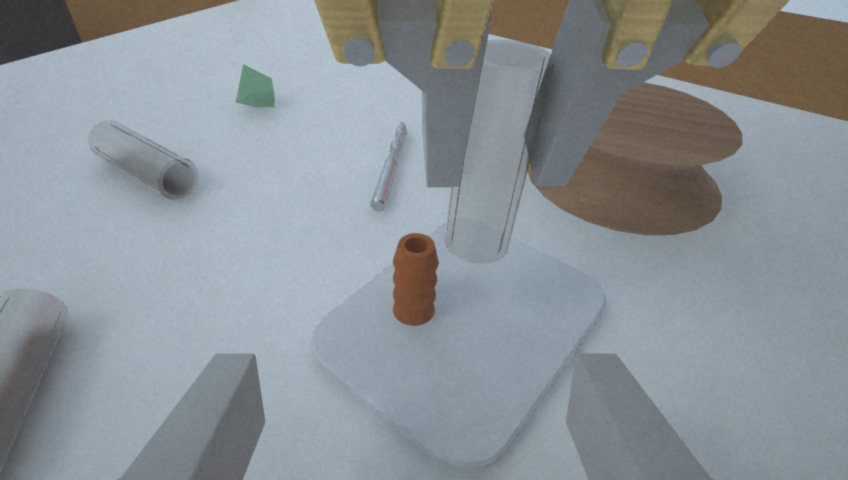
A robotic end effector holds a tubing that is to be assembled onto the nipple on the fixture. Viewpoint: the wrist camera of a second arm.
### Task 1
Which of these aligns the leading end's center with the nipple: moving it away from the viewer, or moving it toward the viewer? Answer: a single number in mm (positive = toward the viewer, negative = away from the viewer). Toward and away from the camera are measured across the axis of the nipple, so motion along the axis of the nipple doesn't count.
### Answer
-0.3

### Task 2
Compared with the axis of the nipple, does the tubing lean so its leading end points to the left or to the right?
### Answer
left

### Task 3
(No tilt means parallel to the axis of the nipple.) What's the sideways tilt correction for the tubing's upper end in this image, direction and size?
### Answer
Left, 1.6°

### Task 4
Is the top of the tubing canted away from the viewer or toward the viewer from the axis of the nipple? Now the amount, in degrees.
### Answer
away, 0.4°

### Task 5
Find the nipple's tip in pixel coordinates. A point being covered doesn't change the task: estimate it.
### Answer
(416, 244)

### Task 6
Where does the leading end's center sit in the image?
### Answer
(476, 242)

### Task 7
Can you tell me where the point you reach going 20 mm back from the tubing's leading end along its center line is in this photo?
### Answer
(488, 177)

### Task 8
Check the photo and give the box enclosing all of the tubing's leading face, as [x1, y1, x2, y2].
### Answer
[444, 222, 508, 264]

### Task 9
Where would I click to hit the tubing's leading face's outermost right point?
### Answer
(508, 246)

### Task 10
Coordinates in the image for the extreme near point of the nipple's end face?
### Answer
(414, 257)

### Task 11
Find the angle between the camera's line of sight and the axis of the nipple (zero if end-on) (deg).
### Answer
48.6°

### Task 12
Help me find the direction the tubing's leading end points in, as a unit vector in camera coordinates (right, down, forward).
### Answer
[-0.06, 0.76, 0.65]

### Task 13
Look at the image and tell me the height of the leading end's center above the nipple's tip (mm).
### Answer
3.1 mm

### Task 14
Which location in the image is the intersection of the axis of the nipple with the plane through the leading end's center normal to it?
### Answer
(416, 236)

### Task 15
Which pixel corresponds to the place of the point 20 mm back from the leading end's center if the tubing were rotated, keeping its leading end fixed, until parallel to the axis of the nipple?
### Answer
(485, 178)
